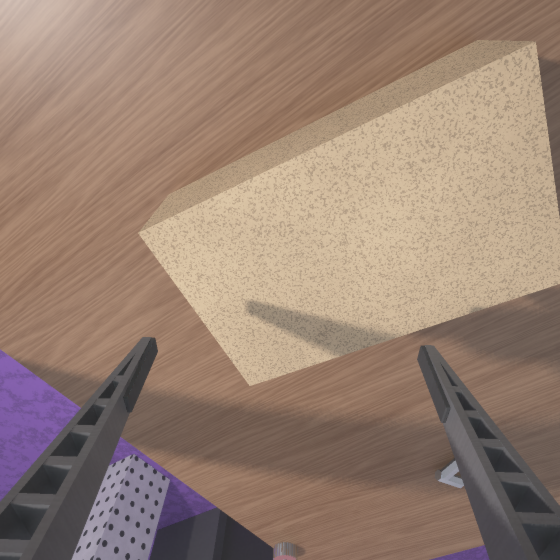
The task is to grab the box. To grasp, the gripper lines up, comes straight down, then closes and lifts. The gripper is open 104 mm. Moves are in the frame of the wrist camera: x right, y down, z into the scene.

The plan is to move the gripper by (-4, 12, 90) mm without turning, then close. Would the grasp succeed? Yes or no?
No

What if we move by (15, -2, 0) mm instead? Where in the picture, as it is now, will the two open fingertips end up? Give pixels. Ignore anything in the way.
(195, 338) and (456, 346)

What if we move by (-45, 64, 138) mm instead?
(153, 399) and (292, 404)

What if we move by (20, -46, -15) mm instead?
(198, 225) and (488, 232)

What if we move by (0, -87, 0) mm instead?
(157, 126) and (418, 131)

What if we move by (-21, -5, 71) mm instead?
(158, 316) and (338, 321)

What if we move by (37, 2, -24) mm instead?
(243, 360) and (553, 369)

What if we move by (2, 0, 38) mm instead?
(185, 331) and (395, 337)
